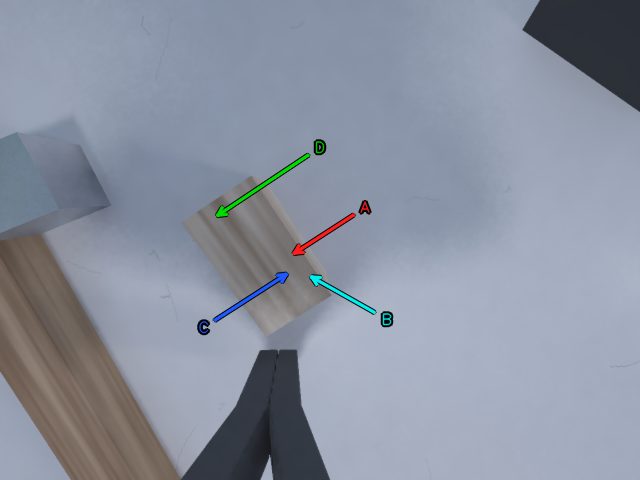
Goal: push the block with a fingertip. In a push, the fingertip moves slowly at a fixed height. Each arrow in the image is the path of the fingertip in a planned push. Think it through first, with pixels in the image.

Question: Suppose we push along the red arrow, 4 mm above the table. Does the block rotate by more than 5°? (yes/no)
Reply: Center of mass: (265, 251)
Path: (353, 215) to (294, 253)
Looking along the push, its line passes 7 mm left of the center of mass.
Pushing on the left turns it clockwise.
Answer: yes
